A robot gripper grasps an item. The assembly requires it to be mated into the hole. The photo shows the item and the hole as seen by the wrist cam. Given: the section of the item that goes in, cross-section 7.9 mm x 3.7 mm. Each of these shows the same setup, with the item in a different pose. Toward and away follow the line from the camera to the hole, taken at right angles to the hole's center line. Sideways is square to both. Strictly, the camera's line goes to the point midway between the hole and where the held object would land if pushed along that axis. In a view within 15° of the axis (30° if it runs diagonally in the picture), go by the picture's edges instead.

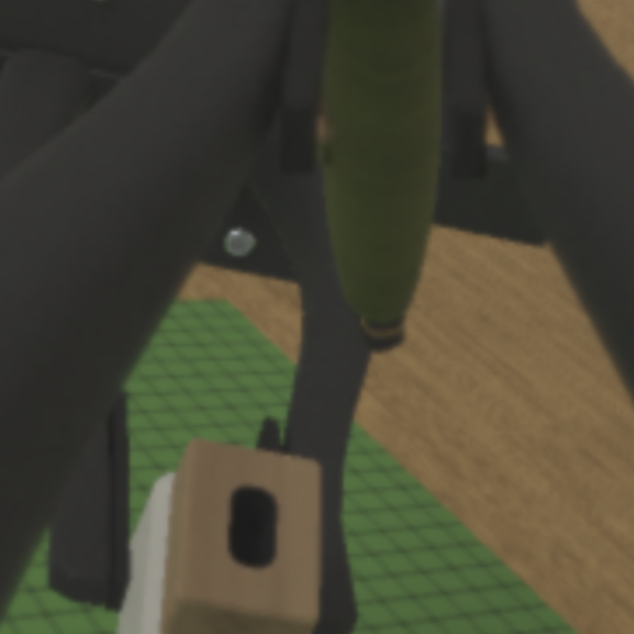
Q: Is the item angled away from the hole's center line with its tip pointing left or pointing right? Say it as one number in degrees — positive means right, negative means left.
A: +13
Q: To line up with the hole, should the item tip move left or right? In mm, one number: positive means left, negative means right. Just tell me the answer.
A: +1.9
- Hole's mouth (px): (253, 526)
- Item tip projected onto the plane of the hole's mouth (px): (269, 535)

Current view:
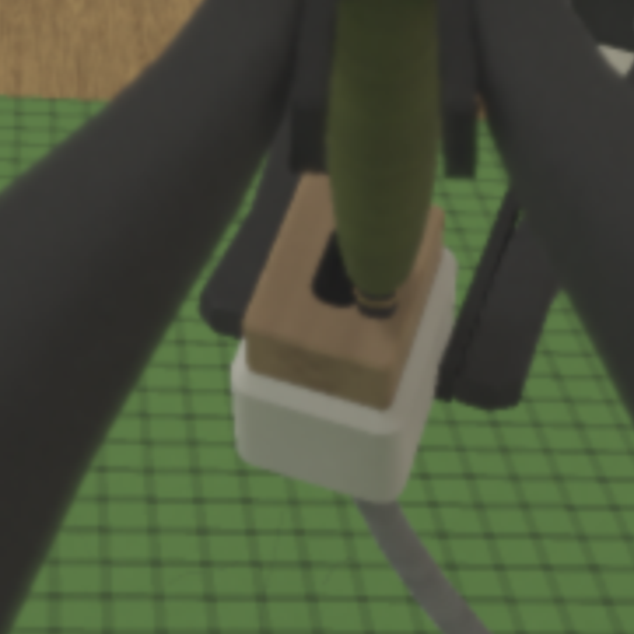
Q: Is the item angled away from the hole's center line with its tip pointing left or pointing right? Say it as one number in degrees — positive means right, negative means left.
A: 0
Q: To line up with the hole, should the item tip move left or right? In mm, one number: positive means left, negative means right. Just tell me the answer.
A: +3.0
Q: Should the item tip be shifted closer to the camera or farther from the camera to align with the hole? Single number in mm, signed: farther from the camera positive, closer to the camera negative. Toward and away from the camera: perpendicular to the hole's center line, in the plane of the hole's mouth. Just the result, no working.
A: +4.0
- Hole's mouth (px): (346, 264)
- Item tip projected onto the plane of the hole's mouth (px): (378, 302)

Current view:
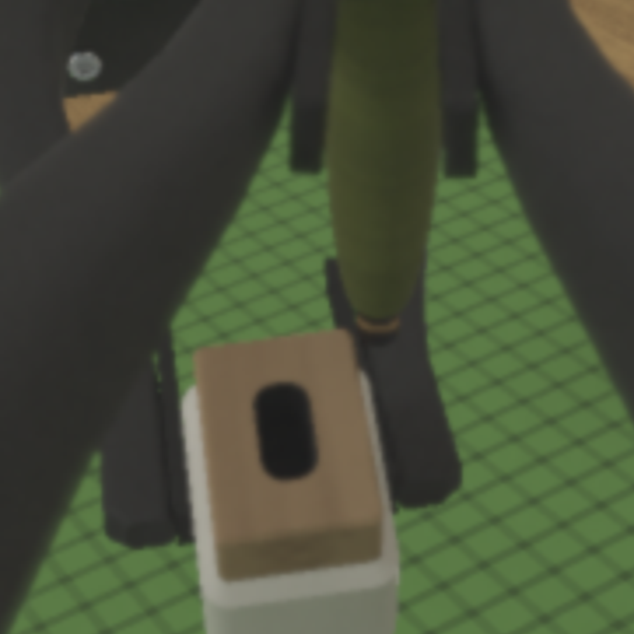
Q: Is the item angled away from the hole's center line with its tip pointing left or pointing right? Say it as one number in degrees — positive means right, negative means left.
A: 0
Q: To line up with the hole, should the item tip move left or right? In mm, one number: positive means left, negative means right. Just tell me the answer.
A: +8.1
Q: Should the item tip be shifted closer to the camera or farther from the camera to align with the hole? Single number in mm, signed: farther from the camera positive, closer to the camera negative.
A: -10.9
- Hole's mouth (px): (285, 430)
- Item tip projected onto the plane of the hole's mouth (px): (378, 317)

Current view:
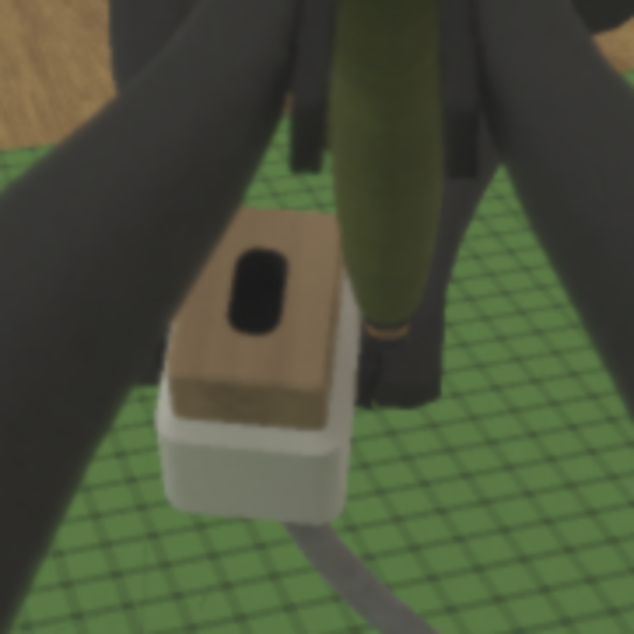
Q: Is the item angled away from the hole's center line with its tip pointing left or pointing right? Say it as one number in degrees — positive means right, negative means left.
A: +1
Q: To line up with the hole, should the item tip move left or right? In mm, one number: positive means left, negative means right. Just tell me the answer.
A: +11.5
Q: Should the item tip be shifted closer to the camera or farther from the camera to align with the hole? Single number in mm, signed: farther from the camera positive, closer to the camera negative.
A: +3.7
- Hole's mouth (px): (258, 290)
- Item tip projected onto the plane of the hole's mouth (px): (387, 324)

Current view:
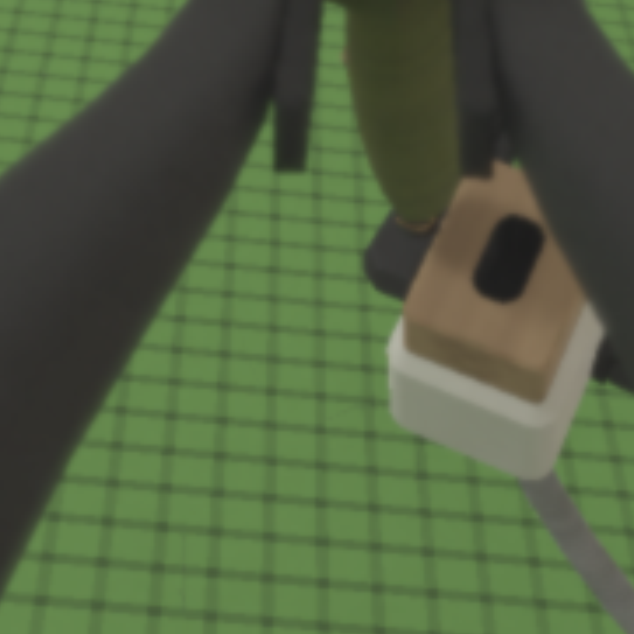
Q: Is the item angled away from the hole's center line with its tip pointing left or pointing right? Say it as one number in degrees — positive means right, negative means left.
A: +2
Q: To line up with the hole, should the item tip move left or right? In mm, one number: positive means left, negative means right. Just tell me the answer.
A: -7.6
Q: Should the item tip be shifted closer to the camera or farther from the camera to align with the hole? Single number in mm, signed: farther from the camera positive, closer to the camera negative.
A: -3.5
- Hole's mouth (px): (509, 258)
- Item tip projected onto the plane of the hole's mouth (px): (428, 220)

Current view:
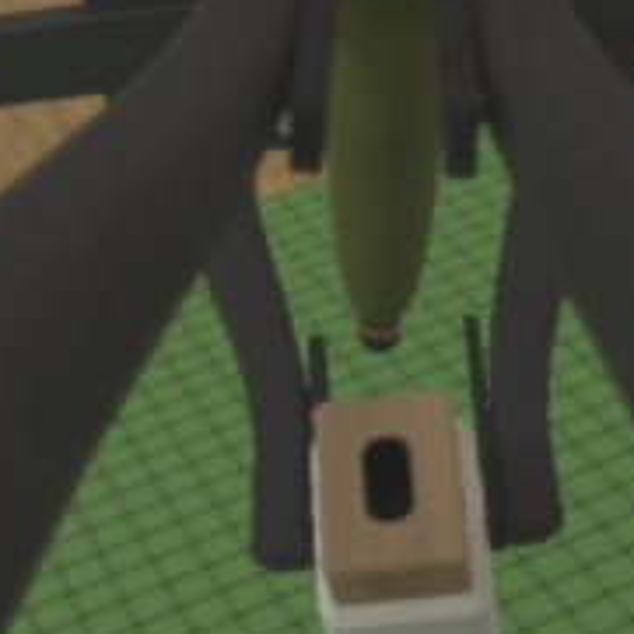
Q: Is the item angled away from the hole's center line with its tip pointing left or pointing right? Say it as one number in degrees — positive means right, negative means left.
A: -7
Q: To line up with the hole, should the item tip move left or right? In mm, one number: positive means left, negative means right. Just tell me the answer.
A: +2.6
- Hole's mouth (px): (387, 478)
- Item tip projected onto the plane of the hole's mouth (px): (413, 474)

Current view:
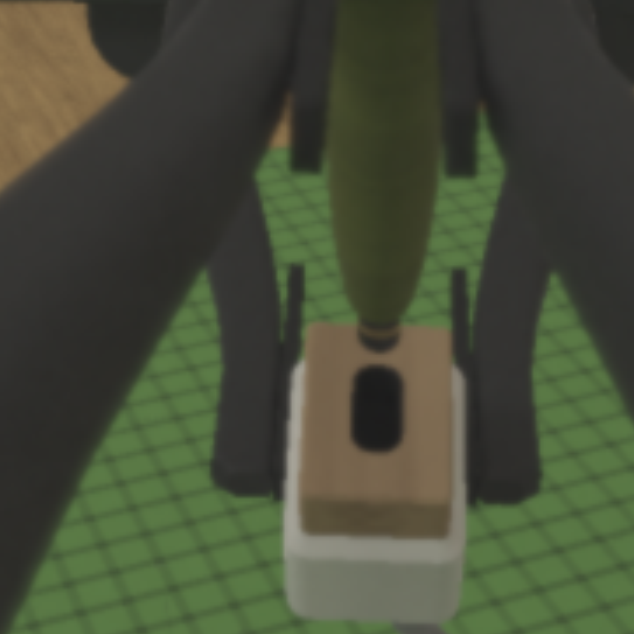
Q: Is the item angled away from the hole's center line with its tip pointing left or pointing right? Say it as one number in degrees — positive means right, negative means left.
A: 0
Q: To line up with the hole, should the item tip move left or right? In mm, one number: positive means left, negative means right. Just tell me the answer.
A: 0.0
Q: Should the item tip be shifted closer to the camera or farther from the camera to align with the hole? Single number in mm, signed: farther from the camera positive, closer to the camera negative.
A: 0.0
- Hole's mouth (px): (377, 408)
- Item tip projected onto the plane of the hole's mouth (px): (377, 408)

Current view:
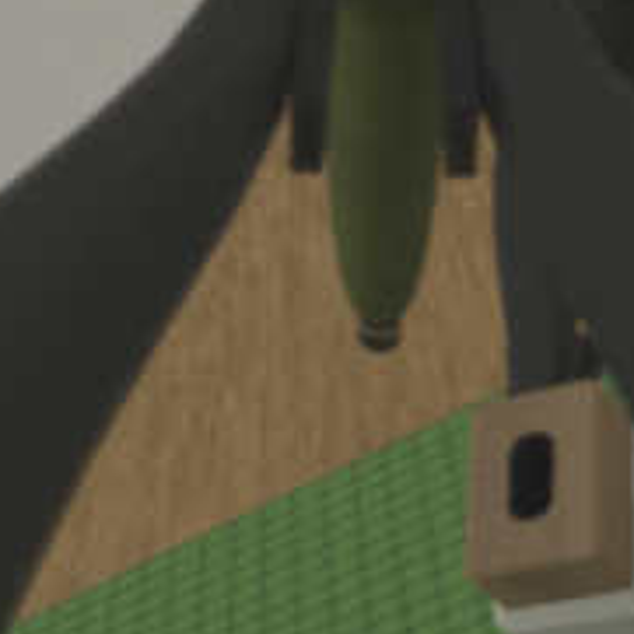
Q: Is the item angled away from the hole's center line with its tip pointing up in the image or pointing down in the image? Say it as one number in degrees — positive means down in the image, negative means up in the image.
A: +23
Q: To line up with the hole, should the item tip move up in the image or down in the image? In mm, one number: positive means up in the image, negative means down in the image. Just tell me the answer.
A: -0.3
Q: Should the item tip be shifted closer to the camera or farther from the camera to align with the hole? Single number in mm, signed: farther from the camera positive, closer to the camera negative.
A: -1.3
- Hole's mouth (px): (530, 475)
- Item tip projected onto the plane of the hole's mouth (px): (525, 465)
